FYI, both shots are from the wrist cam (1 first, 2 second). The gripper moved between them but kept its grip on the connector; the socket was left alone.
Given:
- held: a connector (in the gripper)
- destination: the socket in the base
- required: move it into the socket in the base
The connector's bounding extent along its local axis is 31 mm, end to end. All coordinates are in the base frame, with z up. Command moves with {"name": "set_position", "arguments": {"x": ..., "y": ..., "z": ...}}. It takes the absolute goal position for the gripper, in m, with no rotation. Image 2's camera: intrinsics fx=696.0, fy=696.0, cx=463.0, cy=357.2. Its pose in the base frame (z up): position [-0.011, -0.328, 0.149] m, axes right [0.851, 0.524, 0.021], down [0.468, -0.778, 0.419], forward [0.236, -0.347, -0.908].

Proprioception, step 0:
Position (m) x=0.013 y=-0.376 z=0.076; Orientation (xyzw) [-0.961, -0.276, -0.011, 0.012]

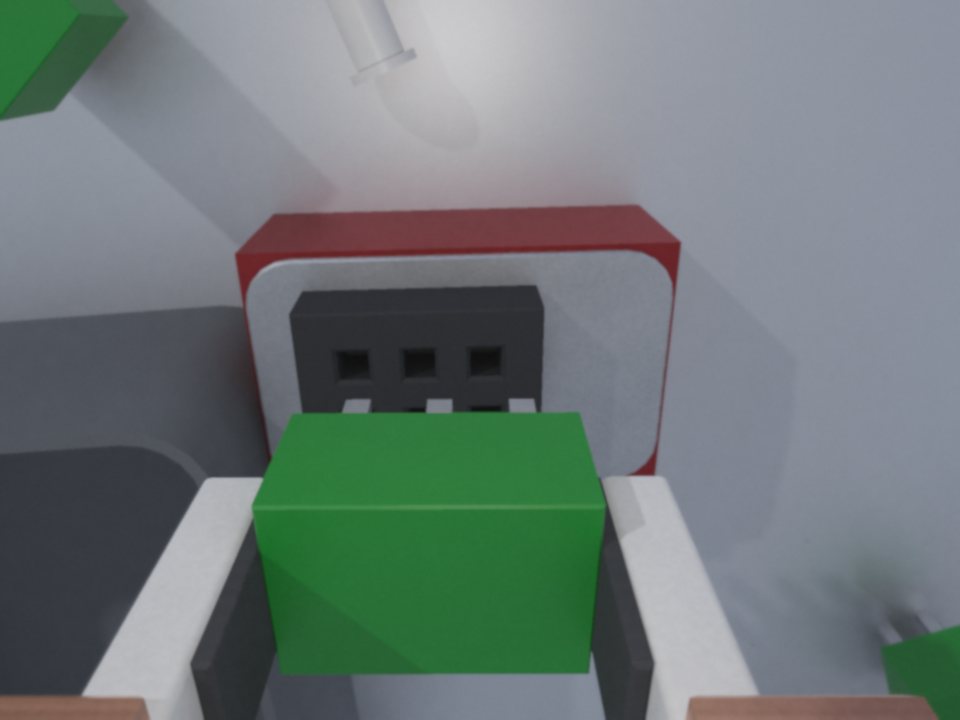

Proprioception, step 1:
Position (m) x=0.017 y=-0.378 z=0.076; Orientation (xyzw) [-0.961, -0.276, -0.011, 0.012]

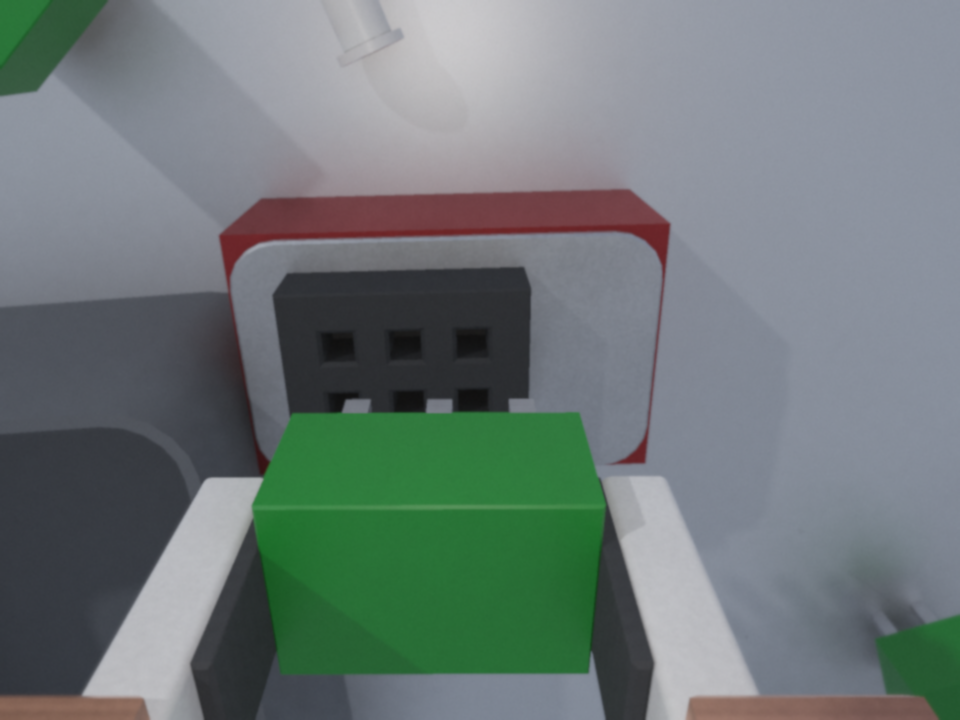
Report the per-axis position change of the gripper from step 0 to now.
x=0.004 y=-0.002 z=0.000
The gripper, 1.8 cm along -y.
{"name": "set_position", "arguments": {"x": 0.017, "y": -0.396, "z": 0.076}}
